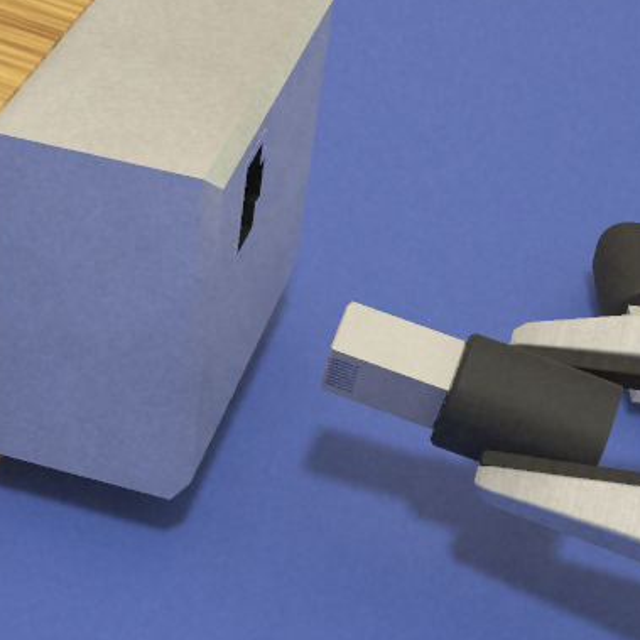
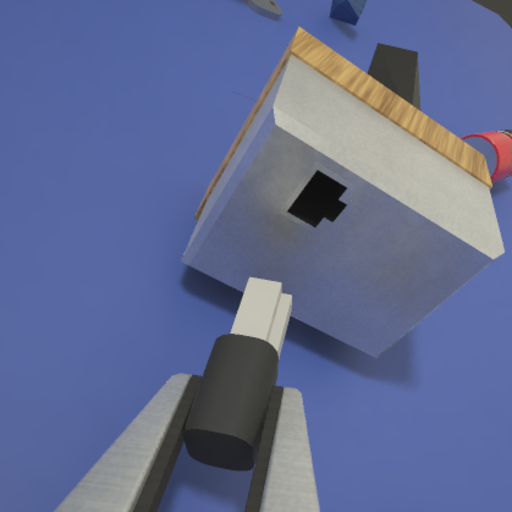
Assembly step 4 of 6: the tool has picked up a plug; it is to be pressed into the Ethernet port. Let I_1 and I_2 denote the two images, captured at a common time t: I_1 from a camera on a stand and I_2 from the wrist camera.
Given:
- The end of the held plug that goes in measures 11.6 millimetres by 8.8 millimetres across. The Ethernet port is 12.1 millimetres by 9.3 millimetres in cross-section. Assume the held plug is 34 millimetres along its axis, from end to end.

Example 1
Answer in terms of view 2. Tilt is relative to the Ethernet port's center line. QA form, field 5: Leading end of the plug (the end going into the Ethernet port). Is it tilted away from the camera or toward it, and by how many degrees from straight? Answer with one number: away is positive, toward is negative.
-7°
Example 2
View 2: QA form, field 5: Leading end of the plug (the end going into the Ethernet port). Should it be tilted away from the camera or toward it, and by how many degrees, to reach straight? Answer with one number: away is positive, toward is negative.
7°
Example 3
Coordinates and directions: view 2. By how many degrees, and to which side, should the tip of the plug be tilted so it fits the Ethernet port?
3° to the left
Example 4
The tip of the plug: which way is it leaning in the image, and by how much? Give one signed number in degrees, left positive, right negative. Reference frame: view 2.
-3°
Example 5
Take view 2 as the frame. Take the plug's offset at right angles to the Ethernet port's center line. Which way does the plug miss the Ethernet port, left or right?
left
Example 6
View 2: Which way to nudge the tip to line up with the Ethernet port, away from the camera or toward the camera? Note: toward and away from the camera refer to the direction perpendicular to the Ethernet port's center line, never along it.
toward
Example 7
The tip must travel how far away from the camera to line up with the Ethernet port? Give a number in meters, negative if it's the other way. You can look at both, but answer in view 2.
-0.0175
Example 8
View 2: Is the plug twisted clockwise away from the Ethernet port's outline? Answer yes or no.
No
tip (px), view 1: (333, 346)
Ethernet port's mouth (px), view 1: (249, 198)
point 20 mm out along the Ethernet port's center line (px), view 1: (415, 236)
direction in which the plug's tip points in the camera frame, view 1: [-0.93, -0.34, 0.16]
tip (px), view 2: (266, 297)
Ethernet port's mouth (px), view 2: (316, 200)
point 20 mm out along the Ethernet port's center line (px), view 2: (305, 264)
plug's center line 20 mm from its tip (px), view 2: (240, 380)
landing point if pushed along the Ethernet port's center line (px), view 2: (275, 258)
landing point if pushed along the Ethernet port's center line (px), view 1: (235, 322)
